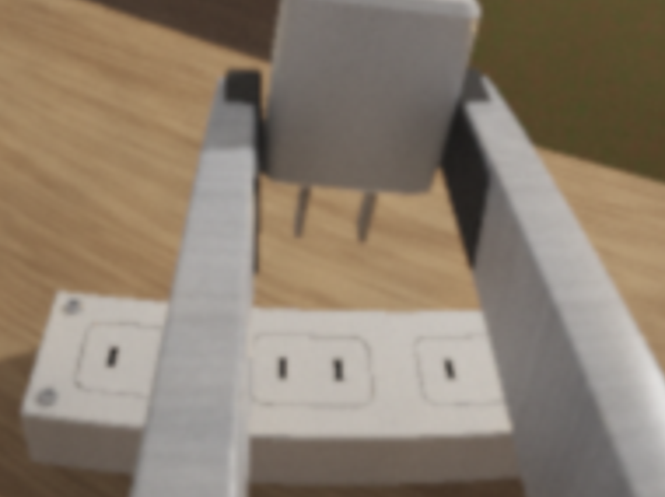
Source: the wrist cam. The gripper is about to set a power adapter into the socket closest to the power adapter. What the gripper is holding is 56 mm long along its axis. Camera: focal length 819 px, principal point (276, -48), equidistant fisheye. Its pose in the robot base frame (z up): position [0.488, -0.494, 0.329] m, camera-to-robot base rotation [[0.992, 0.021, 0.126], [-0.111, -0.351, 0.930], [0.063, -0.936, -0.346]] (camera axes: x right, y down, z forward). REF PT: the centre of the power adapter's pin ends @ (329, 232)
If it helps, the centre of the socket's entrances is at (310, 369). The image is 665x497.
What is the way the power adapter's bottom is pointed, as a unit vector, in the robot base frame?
[-0.07, 0.01, -1.00]

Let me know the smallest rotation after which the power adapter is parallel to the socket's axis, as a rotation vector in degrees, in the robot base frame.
[-1, -4, 0]

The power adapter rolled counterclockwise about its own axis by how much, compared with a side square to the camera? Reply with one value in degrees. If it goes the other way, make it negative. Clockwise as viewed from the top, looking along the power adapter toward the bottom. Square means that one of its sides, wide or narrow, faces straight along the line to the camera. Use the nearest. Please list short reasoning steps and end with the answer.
Across its bottom, its midline runs from (293, 228) to (364, 235)
Square to the camera, that would run from (294, 224) to (364, 239)
So it's rolled about 11° counterclockwise
Answer: 11

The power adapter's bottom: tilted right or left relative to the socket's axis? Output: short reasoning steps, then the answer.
Bottom at (329, 232)
30 mm back along its center line: (356, 105)
If it were straight, that would be at (344, 104)
The difference has a component of 12.1 px right
At about 5.55 px/mm, that's 12.1 / 5.55 = 2.2 mm
Its top leans asin(2.2 / 30) = 4° that way, so its bottom points left
Answer: left

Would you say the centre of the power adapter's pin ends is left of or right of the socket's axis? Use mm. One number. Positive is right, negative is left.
-0.1

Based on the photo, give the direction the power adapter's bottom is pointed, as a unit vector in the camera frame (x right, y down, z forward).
[-0.14, 0.93, 0.35]

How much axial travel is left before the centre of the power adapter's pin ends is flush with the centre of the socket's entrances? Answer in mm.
41.6 mm

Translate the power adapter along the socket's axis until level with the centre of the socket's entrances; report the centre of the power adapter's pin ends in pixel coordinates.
(310, 367)
